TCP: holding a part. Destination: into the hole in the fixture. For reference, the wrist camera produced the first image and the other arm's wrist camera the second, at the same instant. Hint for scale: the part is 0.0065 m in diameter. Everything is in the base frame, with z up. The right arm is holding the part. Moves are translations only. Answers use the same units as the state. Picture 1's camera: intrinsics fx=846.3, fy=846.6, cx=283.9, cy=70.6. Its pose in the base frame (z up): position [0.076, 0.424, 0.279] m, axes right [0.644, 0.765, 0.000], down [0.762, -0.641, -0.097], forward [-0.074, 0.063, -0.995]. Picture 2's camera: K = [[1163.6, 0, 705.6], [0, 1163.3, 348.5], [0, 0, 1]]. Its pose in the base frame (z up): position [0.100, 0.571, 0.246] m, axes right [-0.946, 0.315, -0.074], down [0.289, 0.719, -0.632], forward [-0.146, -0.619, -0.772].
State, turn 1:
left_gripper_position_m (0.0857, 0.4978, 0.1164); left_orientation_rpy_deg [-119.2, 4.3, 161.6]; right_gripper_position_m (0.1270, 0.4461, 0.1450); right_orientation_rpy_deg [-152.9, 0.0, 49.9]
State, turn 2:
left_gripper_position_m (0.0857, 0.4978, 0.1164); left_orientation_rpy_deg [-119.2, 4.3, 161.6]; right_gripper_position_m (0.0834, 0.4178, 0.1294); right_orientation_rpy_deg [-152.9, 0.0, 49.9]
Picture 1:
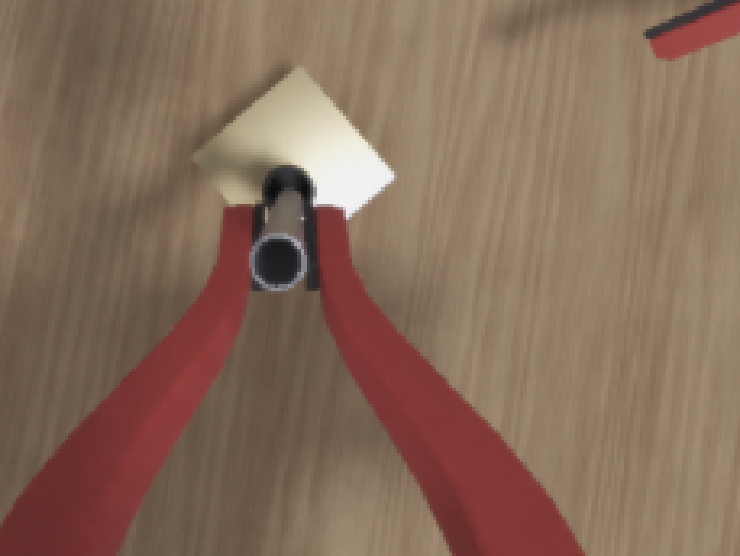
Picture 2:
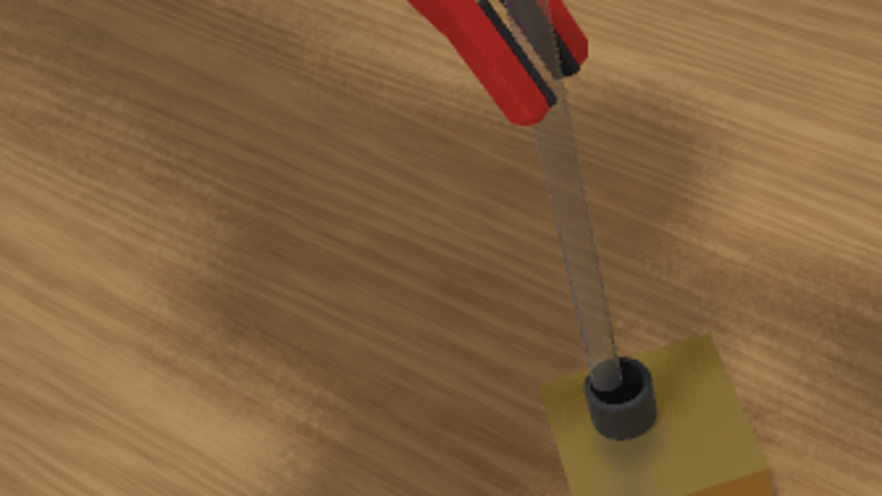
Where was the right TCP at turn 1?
(0.1270, 0.4461, 0.1450)
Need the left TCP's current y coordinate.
0.4978
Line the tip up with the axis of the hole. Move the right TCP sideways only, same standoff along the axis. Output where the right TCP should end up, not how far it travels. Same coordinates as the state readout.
(0.0815, 0.4193, 0.1294)
